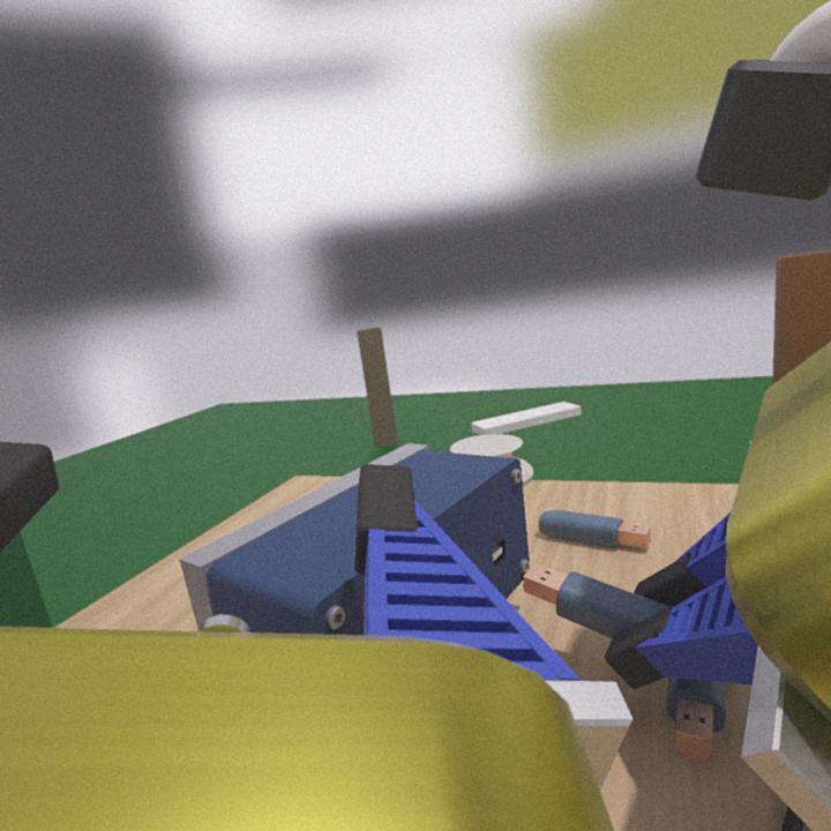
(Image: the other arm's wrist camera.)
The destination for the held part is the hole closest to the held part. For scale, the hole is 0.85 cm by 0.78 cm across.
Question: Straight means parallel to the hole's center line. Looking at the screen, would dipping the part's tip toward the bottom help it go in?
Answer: Yes
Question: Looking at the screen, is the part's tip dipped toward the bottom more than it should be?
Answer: No
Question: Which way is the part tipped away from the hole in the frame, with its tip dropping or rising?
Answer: rising
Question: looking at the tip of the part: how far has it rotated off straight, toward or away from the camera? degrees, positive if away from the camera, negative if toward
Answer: -6.3°
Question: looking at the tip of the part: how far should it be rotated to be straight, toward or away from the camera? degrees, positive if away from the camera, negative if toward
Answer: +6.3°
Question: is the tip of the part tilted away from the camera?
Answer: no
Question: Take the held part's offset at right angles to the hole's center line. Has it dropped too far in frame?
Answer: Yes
